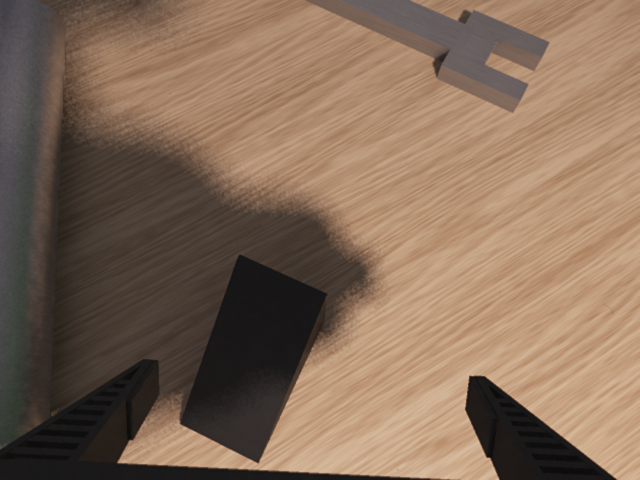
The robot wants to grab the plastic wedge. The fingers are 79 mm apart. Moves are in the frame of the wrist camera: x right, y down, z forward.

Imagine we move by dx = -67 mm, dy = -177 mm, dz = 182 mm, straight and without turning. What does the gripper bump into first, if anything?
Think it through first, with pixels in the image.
Path of the gripper's tip: (313, 384) to (202, 2)
Height above the table: 93 mm to -15 mm
After 219 mm, a finger hits the table at (287, 45).
Answer: The table
